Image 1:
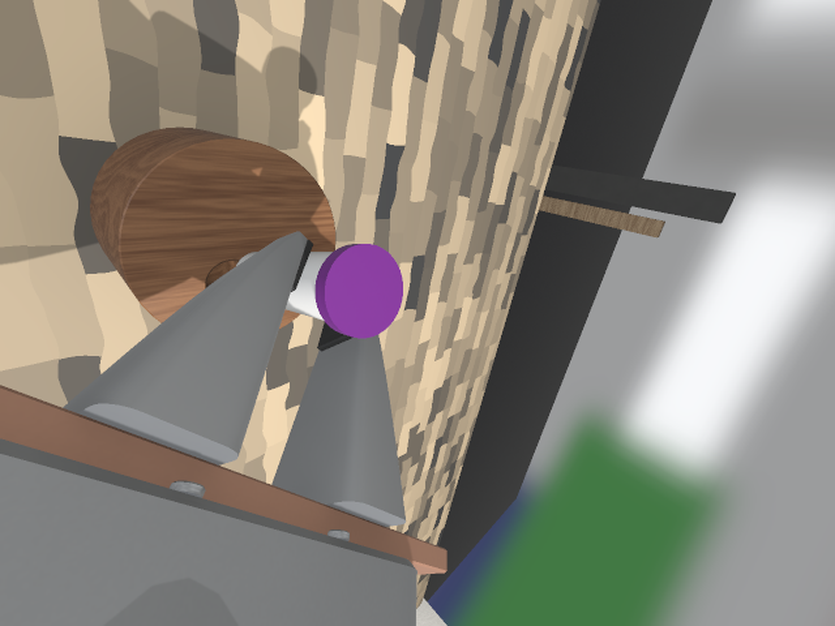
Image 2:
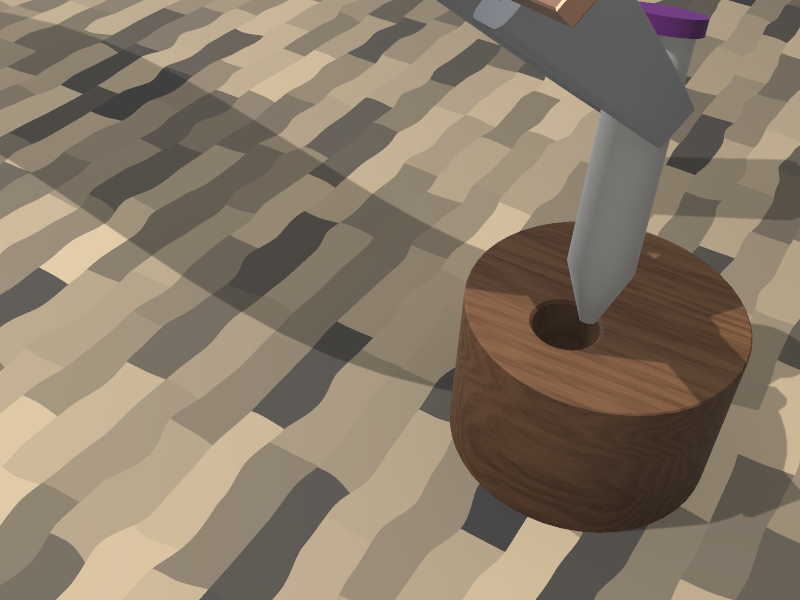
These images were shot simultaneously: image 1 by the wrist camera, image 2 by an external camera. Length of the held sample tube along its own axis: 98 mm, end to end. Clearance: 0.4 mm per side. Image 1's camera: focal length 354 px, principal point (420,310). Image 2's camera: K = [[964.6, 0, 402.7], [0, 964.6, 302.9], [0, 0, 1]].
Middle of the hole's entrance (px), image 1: (233,284)
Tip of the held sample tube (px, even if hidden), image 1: (246,274)
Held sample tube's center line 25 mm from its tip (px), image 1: (266,277)
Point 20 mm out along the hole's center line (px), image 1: (252,299)
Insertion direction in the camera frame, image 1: [-0.72, -0.38, 0.58]
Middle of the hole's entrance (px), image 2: (566,324)
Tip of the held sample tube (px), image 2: (587,320)
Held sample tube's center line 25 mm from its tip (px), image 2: (604,249)
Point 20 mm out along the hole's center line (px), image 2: (576,277)
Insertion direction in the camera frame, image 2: [-0.05, 0.74, 0.67]
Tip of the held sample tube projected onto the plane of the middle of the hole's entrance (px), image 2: (587,322)
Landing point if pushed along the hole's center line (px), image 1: (245,273)
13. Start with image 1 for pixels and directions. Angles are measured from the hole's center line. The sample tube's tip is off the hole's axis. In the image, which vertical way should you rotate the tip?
Up
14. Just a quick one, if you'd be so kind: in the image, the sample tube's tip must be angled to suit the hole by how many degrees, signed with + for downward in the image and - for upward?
-17°
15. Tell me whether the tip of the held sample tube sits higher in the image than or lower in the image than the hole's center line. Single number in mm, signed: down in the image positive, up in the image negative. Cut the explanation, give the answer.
-3.1
